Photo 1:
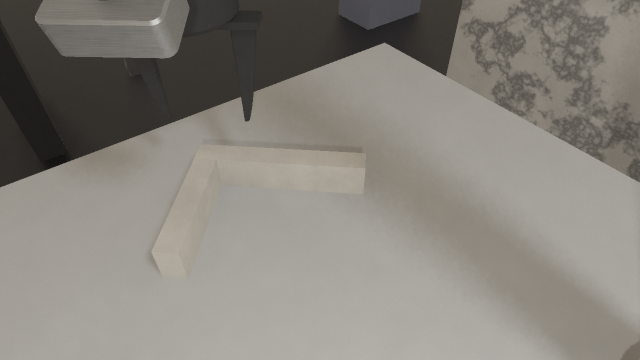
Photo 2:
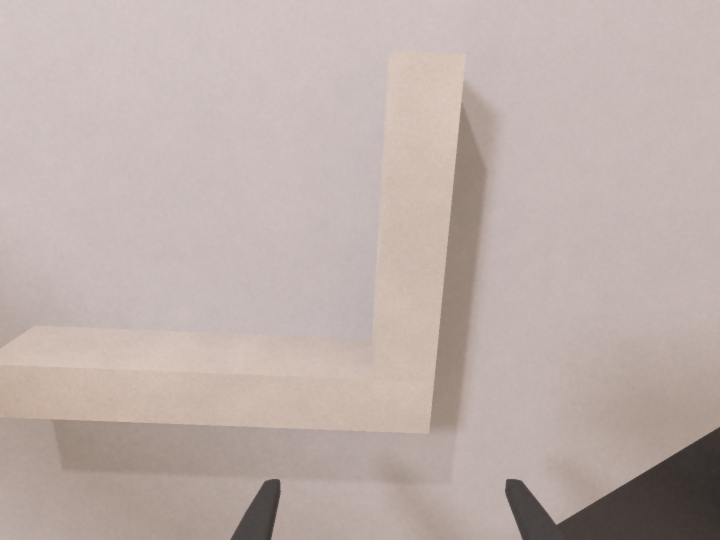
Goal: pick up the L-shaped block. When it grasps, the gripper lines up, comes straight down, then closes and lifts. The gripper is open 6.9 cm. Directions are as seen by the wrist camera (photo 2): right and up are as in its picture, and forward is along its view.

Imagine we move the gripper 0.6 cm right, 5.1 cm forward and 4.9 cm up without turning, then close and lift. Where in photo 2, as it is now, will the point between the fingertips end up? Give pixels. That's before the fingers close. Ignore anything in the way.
(400, 312)

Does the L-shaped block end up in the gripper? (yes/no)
yes

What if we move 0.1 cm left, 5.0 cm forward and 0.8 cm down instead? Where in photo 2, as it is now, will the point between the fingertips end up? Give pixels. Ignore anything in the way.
(382, 455)

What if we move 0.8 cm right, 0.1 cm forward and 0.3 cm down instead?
(417, 494)

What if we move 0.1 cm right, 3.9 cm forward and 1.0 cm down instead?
(388, 470)

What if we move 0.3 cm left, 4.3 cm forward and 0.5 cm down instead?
(377, 454)

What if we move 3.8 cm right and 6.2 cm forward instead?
(473, 425)

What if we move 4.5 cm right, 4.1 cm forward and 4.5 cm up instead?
(503, 324)
